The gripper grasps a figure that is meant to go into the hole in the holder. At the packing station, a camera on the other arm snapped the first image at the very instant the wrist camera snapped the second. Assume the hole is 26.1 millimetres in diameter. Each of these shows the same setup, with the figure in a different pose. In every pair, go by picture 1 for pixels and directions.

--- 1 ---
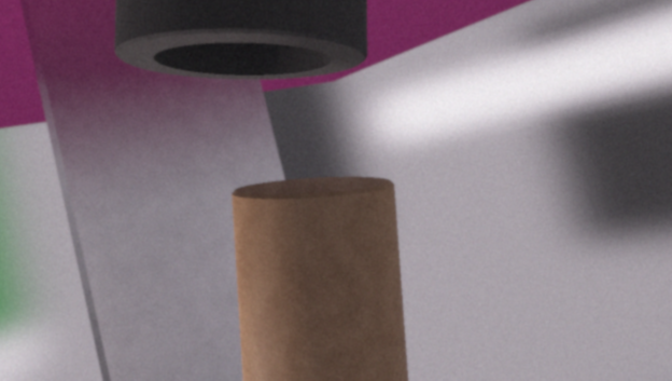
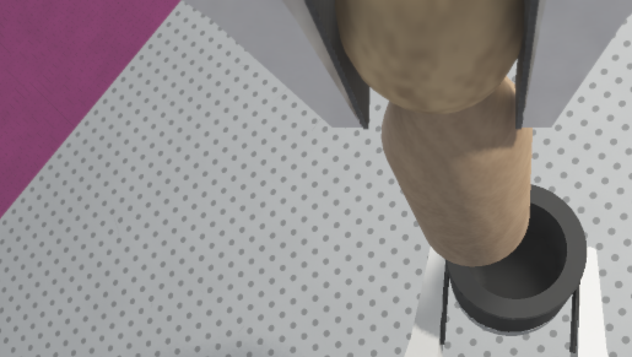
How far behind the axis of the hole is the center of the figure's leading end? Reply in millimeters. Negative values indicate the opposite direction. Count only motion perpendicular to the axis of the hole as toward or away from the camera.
+1.6
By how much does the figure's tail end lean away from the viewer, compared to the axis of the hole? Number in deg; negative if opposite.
+1.6
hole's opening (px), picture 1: [243, 61]
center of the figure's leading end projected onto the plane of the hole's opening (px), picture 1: [311, 63]

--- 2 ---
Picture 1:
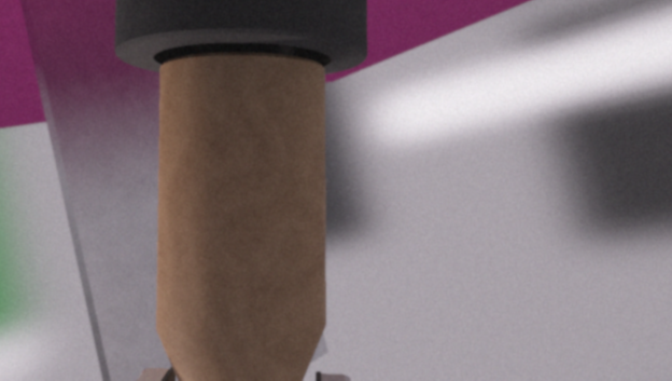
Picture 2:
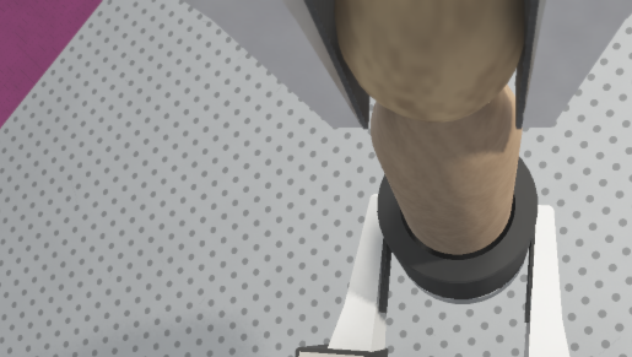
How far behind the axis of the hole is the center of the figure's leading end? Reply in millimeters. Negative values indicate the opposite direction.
0.0
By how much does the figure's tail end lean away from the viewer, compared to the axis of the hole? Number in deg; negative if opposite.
0.0
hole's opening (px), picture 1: [243, 61]
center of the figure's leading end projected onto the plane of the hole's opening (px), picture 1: [243, 61]

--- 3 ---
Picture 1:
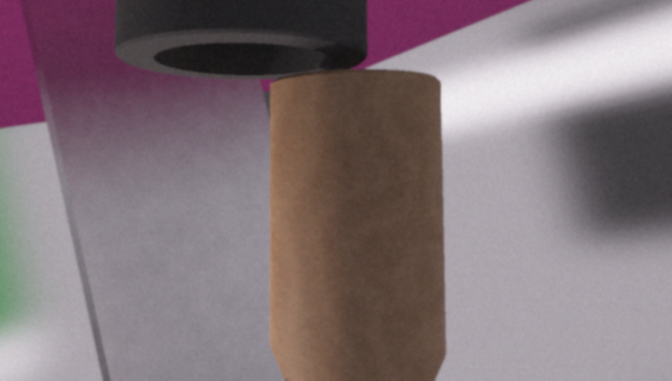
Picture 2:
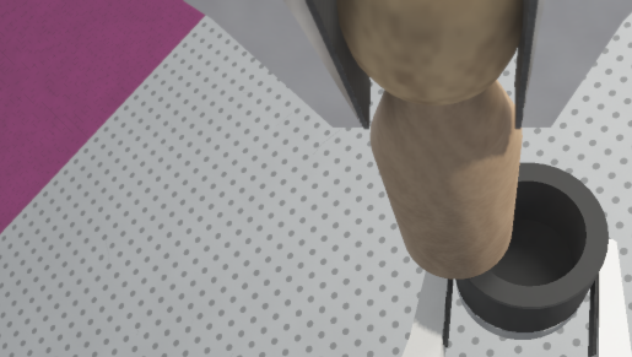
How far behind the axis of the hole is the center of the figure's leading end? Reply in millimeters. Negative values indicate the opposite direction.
-1.3
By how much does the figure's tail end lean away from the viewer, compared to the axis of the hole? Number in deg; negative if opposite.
+0.2
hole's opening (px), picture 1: [243, 61]
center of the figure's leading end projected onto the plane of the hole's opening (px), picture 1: [353, 59]

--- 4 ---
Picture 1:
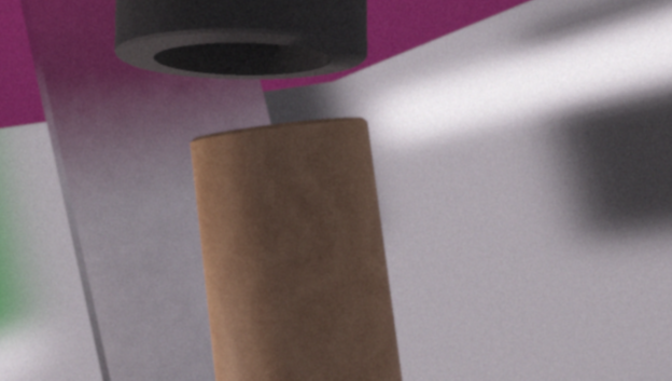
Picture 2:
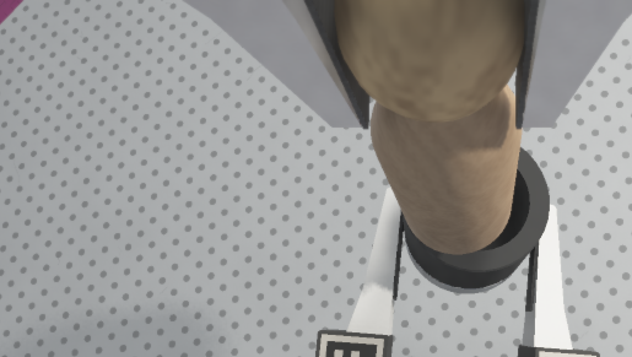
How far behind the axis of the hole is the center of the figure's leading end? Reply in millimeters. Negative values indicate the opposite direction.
-5.3
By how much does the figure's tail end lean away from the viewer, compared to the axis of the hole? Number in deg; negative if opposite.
-1.0
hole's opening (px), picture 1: [243, 61]
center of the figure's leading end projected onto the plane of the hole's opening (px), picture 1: [278, 55]

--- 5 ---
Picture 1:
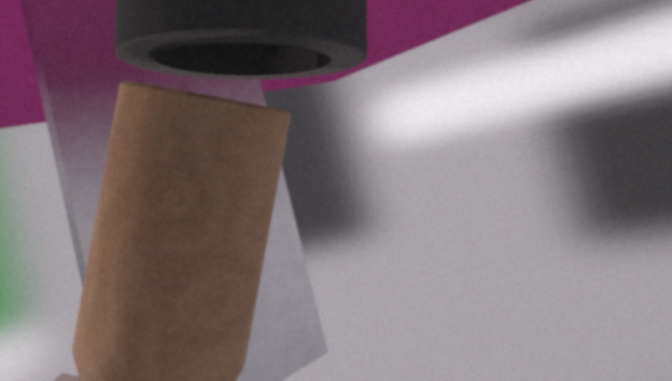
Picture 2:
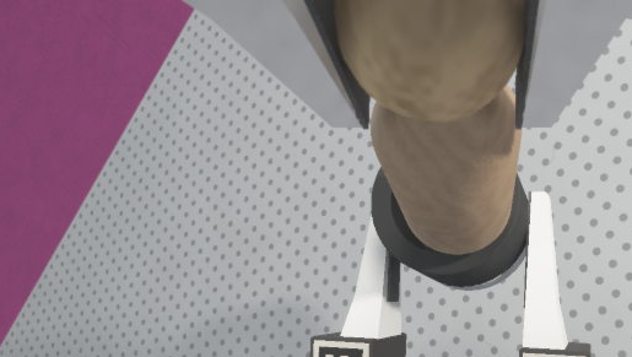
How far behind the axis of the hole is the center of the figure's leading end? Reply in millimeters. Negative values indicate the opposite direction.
-2.0
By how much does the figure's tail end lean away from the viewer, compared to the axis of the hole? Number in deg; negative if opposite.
+5.1
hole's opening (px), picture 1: [243, 61]
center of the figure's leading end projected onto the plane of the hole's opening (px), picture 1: [208, 58]

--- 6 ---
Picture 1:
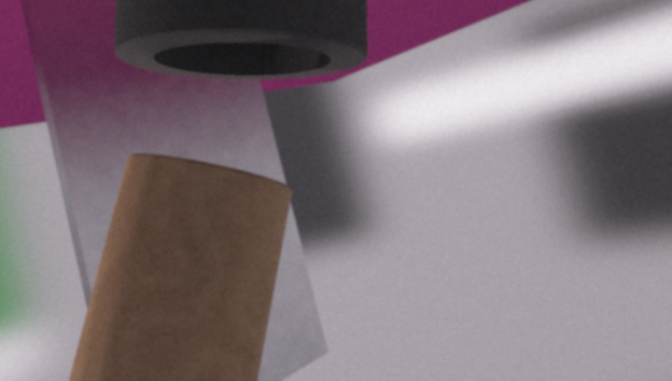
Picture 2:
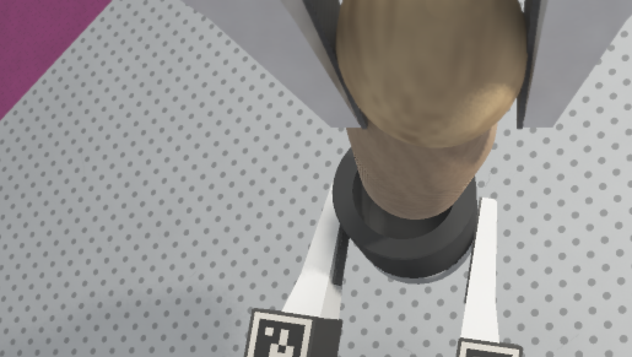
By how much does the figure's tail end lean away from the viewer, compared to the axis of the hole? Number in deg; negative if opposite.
-8.5
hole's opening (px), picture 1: [243, 61]
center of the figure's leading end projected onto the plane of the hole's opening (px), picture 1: [213, 61]
